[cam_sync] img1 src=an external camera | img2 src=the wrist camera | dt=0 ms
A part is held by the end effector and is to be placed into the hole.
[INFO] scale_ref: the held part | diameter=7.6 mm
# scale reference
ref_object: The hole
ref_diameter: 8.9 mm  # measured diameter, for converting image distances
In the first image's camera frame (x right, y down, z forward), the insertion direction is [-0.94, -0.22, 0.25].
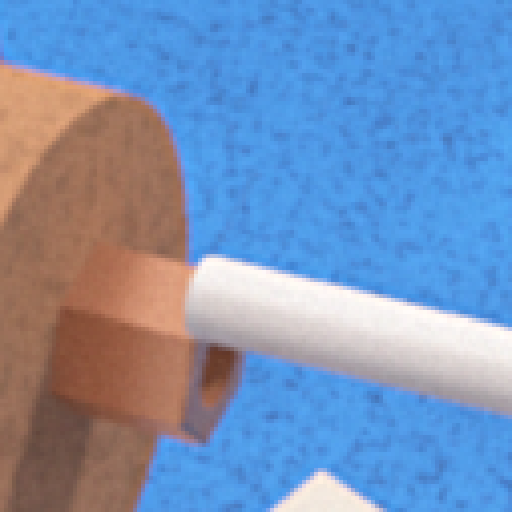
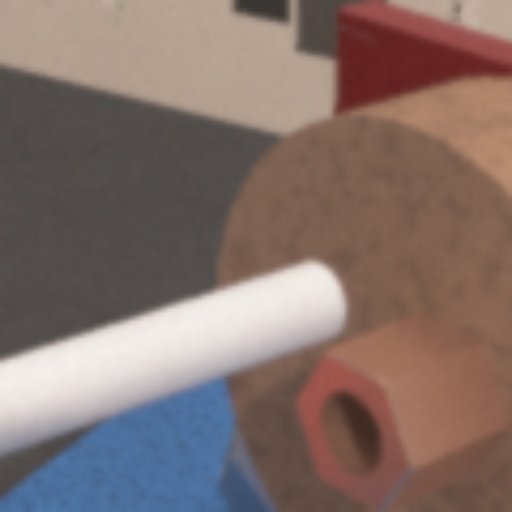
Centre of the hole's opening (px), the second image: (351, 433)
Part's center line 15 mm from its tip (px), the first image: (351, 334)
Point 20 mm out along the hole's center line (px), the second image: (193, 500)
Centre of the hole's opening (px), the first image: (219, 362)
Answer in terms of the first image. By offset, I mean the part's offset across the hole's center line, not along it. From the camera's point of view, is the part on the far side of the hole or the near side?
The near side
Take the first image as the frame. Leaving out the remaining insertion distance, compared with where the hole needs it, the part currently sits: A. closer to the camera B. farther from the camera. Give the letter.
A
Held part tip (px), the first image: (201, 297)
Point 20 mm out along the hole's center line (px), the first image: (415, 412)
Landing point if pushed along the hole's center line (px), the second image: (327, 297)
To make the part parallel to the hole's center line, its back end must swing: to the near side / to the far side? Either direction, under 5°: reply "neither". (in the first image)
neither
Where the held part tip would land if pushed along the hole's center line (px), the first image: (190, 294)
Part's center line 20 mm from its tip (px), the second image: (153, 356)
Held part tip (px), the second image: (318, 300)
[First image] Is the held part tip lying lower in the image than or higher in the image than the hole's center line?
Higher
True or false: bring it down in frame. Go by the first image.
True
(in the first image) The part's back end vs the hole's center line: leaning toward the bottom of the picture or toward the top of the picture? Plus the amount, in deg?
0°
